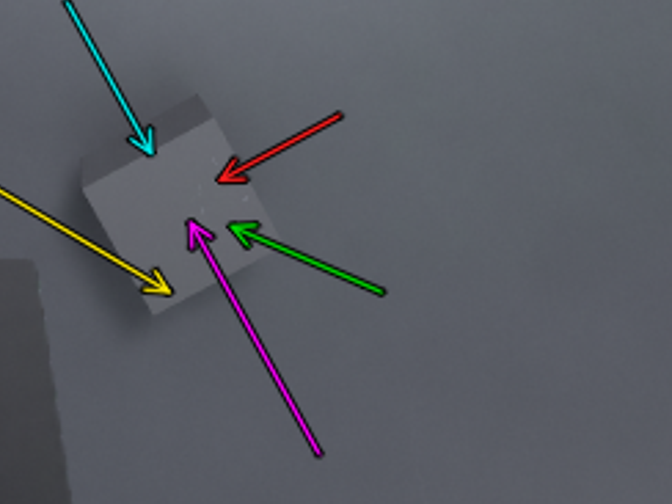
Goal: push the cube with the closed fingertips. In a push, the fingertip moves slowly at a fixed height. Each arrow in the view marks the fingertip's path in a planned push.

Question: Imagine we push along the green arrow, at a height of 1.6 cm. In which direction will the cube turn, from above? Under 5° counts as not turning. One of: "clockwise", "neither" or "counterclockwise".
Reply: counterclockwise
